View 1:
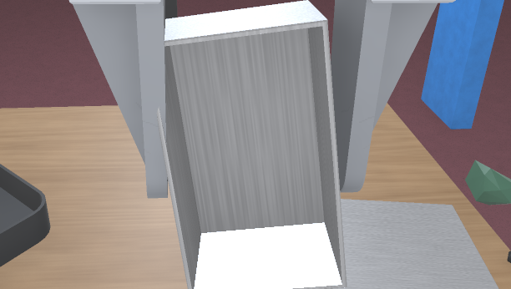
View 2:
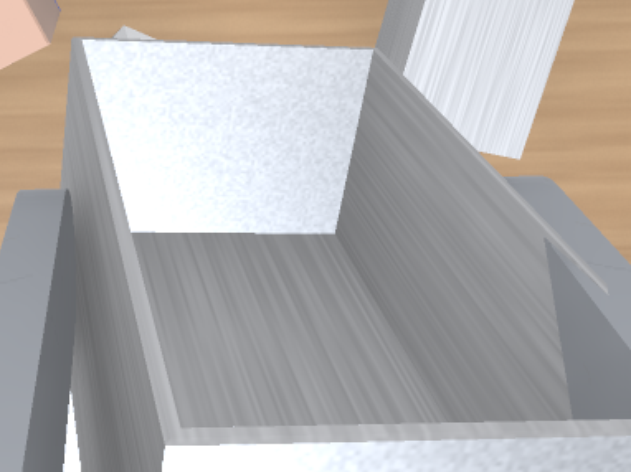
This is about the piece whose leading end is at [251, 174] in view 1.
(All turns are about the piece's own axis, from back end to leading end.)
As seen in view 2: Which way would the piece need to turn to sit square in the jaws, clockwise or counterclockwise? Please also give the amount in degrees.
clockwise, 8°

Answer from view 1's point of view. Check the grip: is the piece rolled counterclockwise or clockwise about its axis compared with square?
counterclockwise

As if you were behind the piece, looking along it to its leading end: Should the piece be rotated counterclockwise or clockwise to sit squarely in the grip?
counterclockwise
